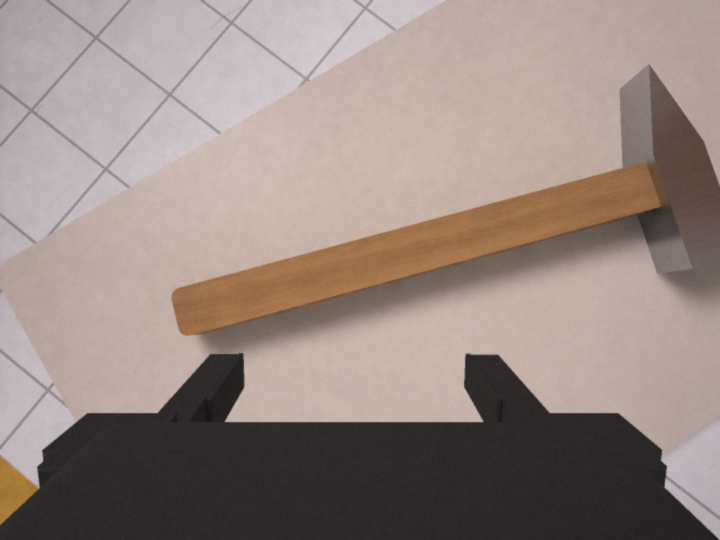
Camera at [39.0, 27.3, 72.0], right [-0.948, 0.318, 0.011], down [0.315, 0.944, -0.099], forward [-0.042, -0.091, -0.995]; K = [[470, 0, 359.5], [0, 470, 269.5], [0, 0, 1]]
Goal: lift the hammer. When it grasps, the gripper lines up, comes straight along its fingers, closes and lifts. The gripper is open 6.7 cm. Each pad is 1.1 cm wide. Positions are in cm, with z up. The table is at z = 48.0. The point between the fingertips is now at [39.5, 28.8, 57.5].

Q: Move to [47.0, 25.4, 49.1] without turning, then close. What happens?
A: A finger catches its edge, and pushes it aside.
